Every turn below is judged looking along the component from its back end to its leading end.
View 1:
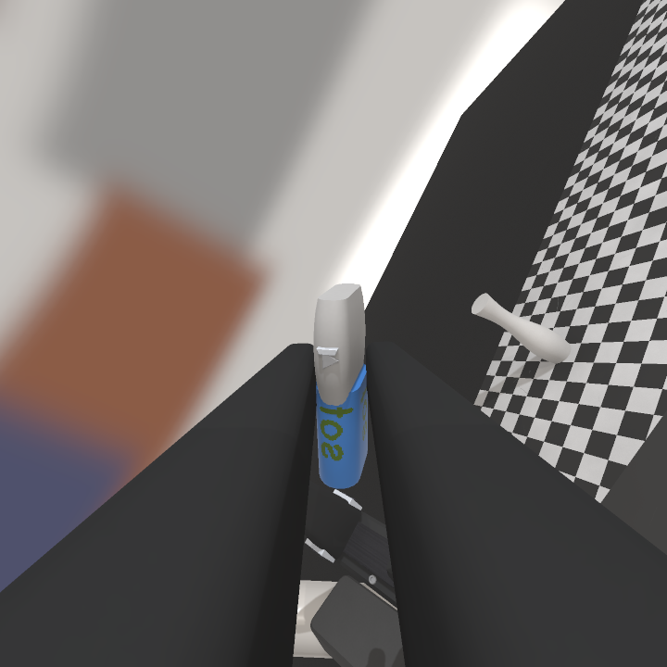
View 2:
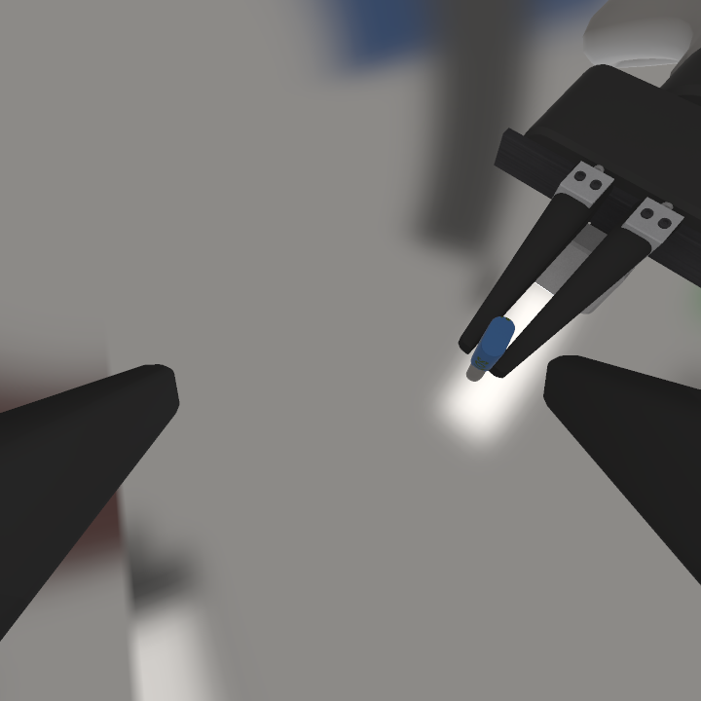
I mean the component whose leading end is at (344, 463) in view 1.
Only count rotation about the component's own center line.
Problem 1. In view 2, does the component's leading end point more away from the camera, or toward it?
toward
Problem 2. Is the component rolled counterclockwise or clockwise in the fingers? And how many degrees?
14.2° clockwise
